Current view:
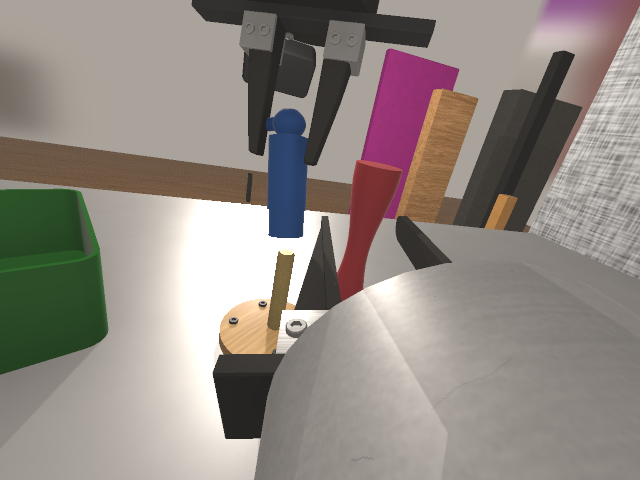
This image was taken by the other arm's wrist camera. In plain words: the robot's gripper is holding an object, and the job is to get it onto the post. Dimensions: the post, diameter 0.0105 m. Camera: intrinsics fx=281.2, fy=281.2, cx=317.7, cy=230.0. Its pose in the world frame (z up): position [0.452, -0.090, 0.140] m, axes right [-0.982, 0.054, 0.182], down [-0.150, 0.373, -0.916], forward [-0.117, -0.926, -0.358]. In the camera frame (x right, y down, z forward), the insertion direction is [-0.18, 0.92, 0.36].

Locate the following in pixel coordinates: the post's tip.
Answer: (286, 252)
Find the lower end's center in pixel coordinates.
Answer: (285, 235)
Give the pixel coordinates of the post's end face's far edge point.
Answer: (287, 249)
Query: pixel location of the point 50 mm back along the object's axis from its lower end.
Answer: (288, 144)
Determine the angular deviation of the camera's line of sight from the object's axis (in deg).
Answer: 82 deg
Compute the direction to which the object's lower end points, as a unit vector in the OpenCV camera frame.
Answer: [-0.04, 0.99, 0.12]
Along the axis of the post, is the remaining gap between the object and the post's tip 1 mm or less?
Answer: No
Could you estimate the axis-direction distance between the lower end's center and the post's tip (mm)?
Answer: 13.4 mm
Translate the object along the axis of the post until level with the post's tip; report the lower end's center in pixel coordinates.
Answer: (282, 256)
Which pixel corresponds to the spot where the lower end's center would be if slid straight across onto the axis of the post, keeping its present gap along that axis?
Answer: (289, 231)
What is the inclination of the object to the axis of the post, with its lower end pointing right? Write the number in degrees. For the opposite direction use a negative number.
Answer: 7
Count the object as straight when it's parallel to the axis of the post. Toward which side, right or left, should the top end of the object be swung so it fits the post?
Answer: right
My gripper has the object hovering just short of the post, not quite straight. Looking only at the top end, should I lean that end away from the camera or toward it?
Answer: Toward the camera.
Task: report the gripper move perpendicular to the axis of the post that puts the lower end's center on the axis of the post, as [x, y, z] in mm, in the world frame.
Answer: [-2.0, -7.0, 0.0]
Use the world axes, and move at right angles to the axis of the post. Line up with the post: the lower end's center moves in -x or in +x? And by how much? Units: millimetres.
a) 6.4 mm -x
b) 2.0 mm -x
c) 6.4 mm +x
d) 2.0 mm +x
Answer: b
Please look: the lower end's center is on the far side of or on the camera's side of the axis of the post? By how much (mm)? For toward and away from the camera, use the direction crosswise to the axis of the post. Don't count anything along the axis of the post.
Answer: Camera's side, 7.0 mm
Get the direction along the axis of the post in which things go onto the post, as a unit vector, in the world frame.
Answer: [0.00, 0.00, -1.00]
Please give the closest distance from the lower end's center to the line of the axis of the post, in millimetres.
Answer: 7.3 mm
